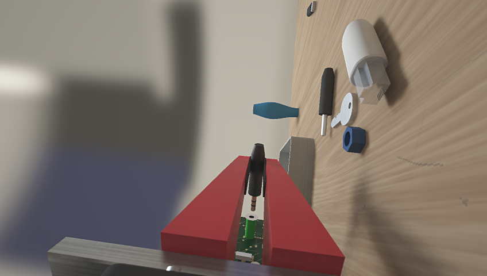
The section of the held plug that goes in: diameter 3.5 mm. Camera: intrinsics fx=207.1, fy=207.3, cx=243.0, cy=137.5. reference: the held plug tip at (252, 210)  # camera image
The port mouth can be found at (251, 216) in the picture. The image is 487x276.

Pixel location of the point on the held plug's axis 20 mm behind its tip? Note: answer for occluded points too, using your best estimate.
(255, 185)

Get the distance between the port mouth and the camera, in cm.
16.1 cm

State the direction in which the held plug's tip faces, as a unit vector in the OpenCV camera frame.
[-0.07, 0.96, 0.28]

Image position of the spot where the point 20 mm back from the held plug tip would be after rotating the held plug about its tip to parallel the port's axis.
(255, 183)

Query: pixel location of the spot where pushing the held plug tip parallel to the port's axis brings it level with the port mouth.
(252, 217)

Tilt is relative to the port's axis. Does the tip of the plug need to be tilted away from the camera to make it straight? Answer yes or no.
no

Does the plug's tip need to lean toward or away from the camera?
It needs to lean toward the camera.
